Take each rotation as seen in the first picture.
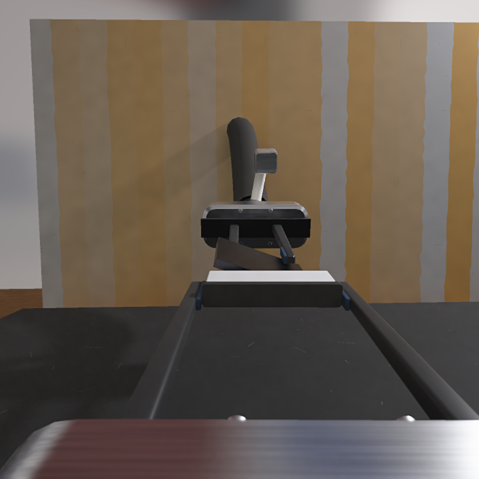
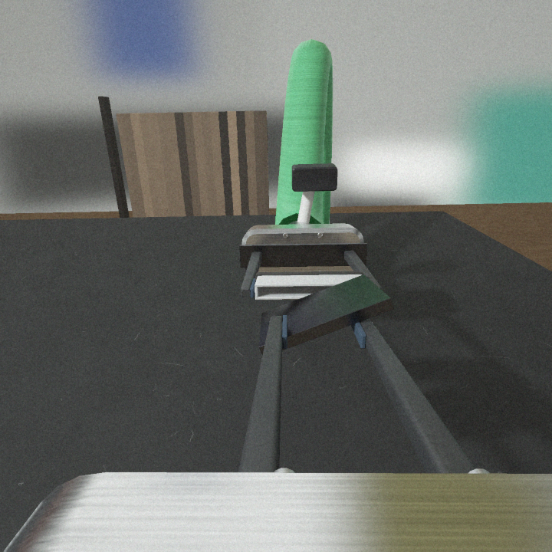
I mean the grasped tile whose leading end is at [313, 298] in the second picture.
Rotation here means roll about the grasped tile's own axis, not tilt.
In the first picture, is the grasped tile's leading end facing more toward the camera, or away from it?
Toward

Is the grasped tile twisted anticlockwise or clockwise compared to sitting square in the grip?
Clockwise
